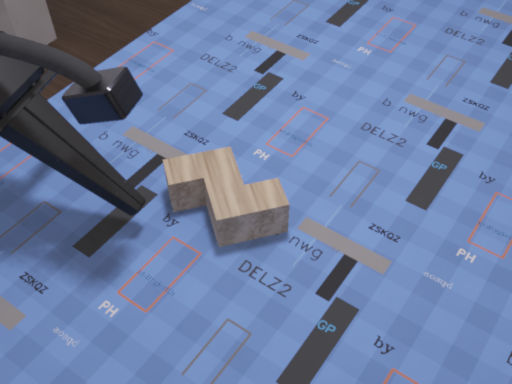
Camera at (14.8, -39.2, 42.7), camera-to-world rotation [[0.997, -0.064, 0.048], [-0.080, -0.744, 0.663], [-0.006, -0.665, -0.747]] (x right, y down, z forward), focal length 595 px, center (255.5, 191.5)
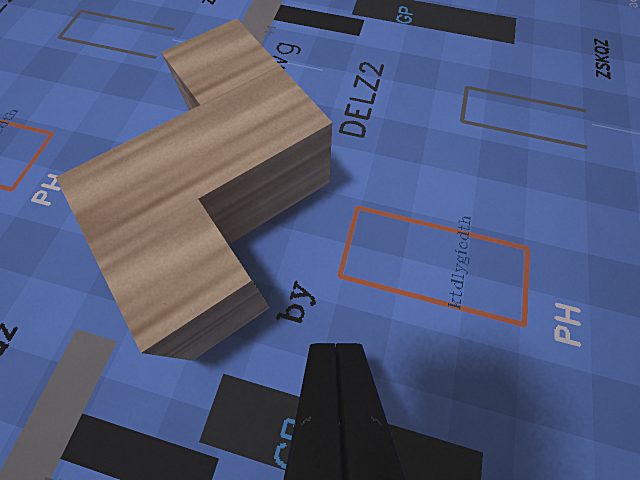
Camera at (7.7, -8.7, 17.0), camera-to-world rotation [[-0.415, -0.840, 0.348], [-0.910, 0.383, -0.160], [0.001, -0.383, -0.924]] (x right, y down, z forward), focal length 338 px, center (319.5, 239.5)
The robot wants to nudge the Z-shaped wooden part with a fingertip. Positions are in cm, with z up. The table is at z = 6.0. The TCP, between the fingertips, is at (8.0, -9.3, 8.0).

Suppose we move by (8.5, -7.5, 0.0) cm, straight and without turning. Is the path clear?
Yes
